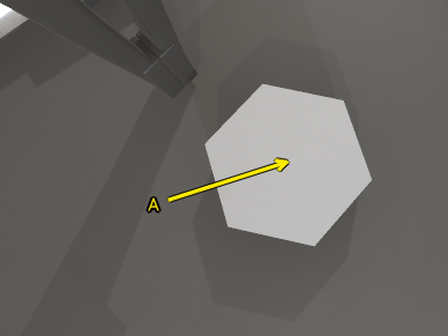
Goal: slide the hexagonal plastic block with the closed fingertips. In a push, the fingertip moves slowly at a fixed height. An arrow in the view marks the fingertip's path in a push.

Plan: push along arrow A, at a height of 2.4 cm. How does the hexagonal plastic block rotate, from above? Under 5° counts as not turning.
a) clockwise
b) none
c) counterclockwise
b

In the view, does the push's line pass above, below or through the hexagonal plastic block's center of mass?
Through it
